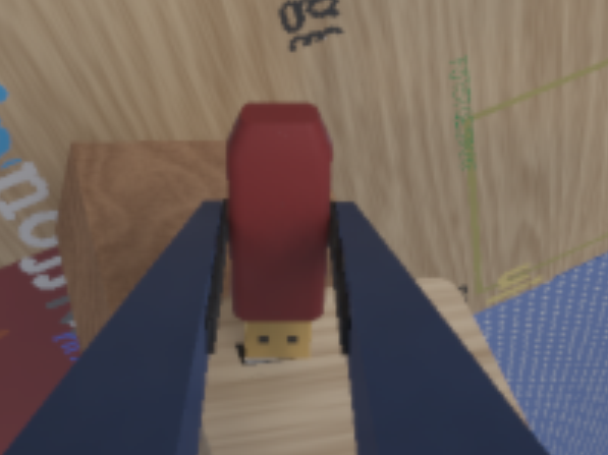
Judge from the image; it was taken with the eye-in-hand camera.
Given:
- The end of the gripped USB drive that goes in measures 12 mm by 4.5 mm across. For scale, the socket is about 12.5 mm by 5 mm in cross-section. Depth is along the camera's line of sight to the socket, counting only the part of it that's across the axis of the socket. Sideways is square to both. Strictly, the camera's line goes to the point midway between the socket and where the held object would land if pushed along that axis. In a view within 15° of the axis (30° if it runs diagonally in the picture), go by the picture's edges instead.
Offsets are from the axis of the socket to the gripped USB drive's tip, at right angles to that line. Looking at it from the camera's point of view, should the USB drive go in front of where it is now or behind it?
behind
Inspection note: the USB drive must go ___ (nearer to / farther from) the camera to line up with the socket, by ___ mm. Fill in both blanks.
Farther from, 1.7 mm
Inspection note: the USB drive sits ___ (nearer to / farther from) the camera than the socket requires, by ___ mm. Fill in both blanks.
Nearer to, 1.7 mm
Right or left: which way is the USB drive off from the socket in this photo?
It's off to the right.
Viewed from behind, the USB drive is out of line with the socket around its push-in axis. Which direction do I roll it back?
Counterclockwise
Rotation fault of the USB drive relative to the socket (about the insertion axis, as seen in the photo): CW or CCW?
CW
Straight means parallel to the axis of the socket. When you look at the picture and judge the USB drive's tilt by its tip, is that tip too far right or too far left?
The tip is too far right.
